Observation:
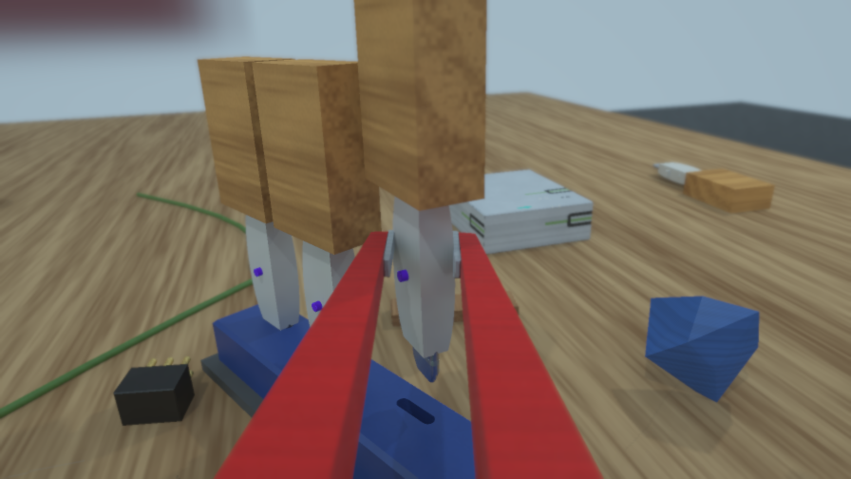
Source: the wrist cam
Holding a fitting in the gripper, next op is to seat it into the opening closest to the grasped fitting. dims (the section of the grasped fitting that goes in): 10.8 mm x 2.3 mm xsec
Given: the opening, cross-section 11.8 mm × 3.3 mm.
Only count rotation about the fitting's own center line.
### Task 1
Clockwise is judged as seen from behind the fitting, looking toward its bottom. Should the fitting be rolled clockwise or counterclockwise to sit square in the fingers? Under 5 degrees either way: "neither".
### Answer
clockwise
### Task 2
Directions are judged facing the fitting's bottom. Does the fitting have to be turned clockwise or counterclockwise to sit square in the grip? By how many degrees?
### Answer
counterclockwise, 28 degrees
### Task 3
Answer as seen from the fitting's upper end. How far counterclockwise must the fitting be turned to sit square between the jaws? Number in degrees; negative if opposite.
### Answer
-28
